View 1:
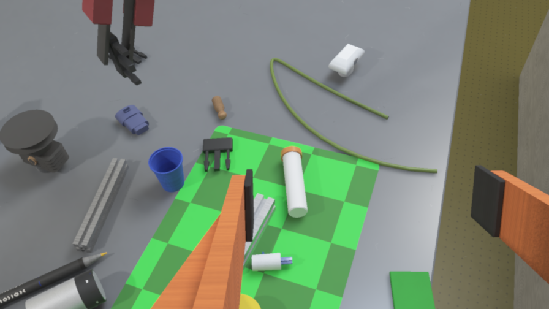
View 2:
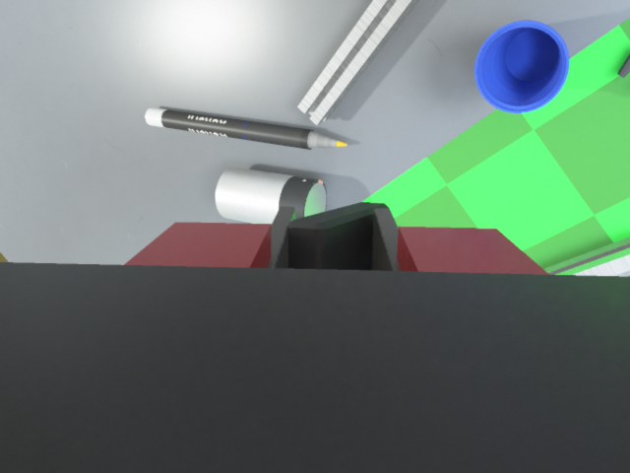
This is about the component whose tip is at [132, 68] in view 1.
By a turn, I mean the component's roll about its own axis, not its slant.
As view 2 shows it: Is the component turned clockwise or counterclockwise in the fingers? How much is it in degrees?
clockwise, 25 degrees
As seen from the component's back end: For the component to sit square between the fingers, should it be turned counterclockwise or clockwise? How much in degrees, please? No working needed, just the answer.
counterclockwise, 25 degrees
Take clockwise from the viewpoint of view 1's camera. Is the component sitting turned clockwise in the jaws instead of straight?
no
